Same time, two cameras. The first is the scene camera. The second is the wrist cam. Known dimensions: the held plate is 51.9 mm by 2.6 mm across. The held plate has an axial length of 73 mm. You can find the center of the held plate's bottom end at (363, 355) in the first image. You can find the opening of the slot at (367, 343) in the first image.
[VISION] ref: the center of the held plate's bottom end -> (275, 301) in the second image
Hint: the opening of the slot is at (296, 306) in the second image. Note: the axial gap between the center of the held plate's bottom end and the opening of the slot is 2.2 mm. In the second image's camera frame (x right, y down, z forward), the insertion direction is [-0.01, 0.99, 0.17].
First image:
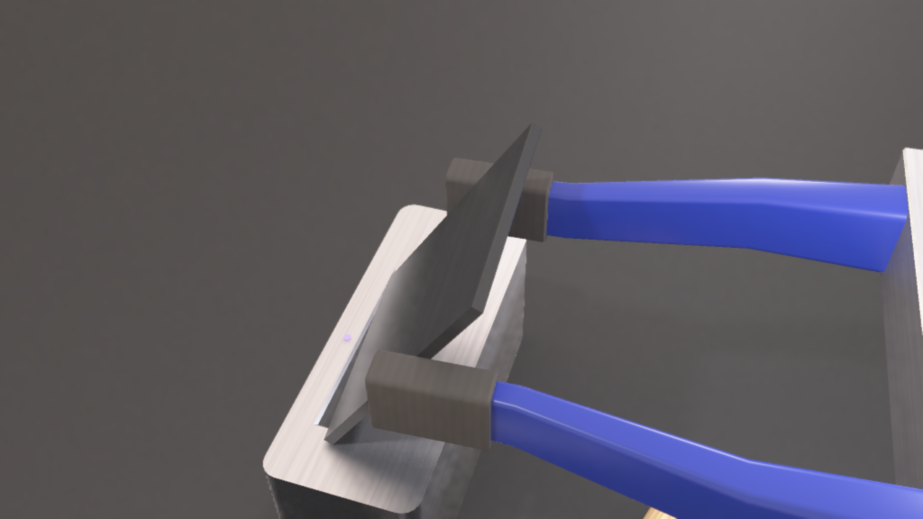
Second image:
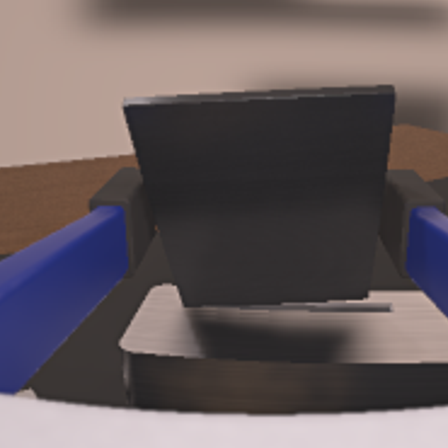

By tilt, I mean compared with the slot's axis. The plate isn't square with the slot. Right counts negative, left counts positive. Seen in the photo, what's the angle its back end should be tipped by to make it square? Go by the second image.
-2°

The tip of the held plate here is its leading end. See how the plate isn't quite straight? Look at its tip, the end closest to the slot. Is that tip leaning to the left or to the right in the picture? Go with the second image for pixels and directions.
Right

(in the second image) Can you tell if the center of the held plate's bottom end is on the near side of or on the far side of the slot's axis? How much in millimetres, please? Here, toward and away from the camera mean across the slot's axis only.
1 mm to the near side

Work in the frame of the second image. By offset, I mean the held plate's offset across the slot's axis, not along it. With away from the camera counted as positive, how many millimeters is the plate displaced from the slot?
-1 mm

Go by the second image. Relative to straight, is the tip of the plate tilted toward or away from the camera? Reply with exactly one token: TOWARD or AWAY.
AWAY

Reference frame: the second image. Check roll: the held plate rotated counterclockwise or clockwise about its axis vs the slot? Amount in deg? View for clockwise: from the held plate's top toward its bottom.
4° counterclockwise

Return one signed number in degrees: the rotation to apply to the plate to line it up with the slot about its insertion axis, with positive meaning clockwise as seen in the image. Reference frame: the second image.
4
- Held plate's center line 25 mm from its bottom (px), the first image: (405, 313)
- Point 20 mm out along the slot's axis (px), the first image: (360, 291)
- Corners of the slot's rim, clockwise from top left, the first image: (396, 270), (411, 273), (334, 427), (317, 422)
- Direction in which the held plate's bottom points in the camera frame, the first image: [-0.48, 0.47, 0.74]
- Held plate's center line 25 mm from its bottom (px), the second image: (270, 249)
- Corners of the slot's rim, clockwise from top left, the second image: (203, 299), (389, 304), (391, 311), (200, 306)
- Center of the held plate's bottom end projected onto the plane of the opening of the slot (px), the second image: (275, 308)
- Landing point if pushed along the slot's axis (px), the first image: (363, 361)
